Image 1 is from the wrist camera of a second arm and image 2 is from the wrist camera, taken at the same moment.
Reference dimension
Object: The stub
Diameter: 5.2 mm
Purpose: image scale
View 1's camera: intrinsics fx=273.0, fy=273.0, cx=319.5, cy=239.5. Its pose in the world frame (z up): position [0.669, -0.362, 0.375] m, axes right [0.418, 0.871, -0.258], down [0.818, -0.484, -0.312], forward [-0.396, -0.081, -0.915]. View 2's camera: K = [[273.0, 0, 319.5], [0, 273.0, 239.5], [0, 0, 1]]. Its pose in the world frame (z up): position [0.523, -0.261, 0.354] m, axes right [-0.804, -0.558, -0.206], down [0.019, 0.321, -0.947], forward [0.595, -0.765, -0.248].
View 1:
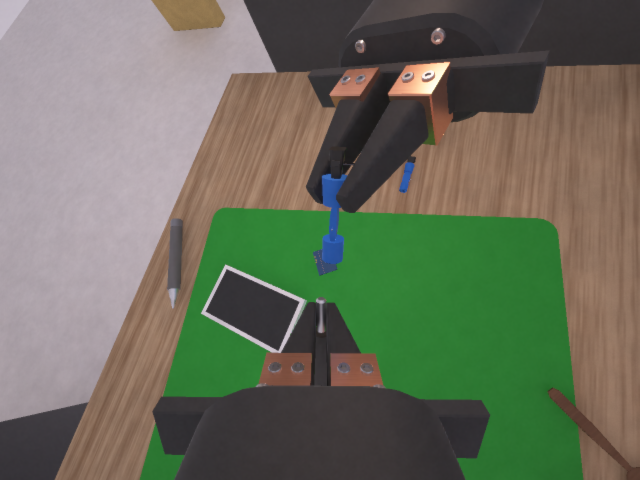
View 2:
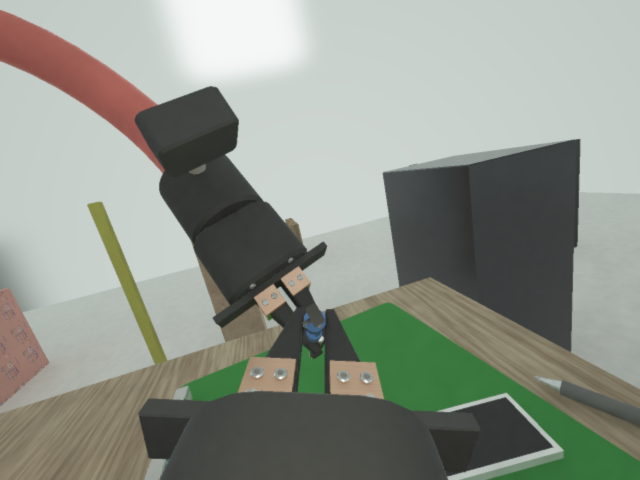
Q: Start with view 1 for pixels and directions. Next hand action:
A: Move the held piece 5 mm left and 2 mm farther from the camera. Then push it straight on.
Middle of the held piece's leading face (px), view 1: (332, 259)
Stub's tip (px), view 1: (321, 298)
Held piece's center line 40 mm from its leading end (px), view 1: (336, 170)
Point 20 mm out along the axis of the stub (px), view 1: (320, 263)
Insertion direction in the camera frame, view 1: [0.01, 0.91, 0.41]
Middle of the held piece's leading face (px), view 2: (314, 334)
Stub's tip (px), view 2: (320, 338)
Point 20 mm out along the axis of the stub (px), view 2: (322, 333)
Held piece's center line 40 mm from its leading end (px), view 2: (314, 319)
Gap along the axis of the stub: 24 mm
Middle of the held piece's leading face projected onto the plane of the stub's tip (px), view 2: (312, 340)
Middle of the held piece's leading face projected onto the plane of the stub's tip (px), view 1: (331, 301)
